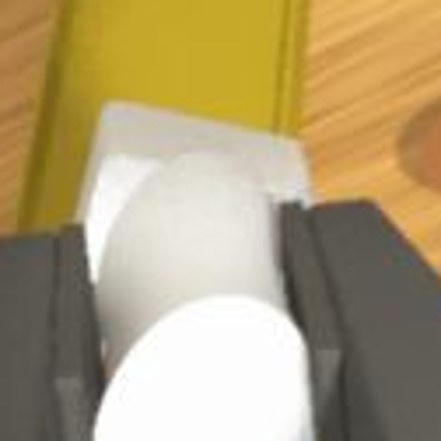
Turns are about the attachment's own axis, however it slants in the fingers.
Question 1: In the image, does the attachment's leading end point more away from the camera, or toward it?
away
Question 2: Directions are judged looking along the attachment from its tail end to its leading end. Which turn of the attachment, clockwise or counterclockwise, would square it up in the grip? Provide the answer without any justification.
counterclockwise
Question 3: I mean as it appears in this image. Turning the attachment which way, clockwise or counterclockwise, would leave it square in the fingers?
counterclockwise
